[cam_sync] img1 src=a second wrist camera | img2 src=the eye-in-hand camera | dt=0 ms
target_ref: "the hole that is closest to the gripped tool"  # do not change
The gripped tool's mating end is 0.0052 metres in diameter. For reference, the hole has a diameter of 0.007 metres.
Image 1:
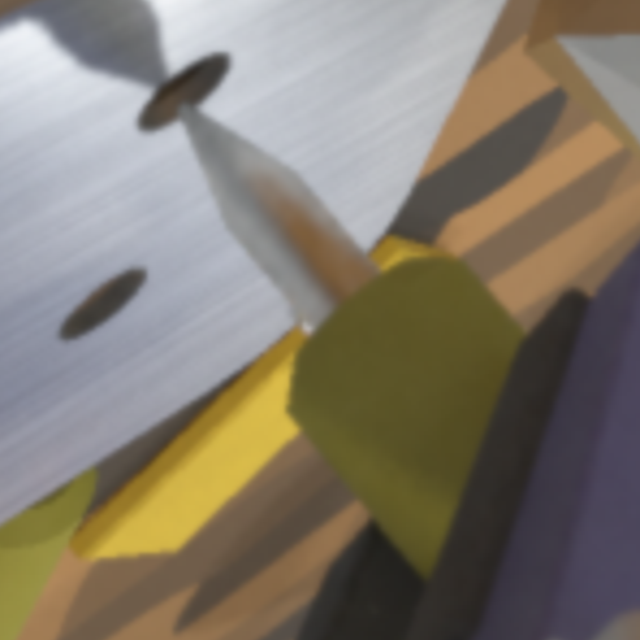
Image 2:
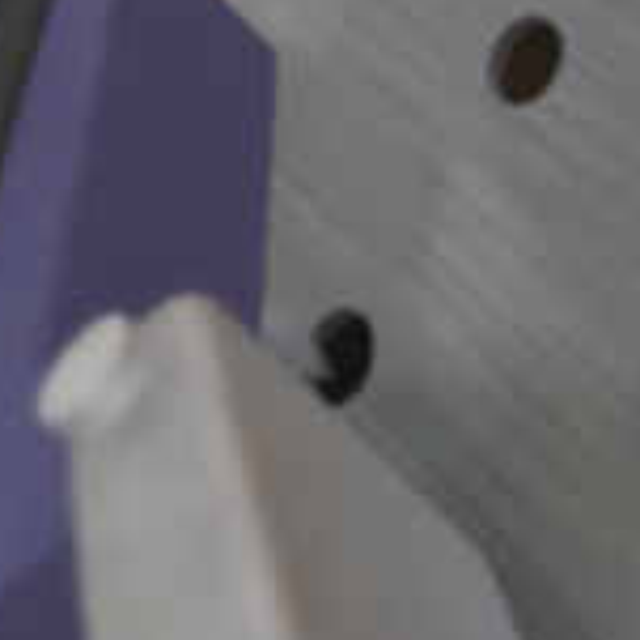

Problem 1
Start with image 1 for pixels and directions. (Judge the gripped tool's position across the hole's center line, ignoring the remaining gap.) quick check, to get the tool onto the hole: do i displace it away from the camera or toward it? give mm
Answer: away from the camera, 1.3 mm

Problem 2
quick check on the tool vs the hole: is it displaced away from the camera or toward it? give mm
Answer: toward the camera, 1.3 mm

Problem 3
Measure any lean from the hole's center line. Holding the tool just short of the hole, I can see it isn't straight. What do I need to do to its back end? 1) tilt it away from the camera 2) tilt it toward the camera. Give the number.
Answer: 2

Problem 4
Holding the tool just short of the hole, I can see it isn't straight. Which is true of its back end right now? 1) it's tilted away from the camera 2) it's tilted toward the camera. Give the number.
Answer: 1

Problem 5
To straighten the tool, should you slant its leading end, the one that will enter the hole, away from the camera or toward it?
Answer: away

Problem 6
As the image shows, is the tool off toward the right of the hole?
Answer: No

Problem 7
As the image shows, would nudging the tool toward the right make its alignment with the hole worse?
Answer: No

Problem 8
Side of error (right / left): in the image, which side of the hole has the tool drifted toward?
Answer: Left
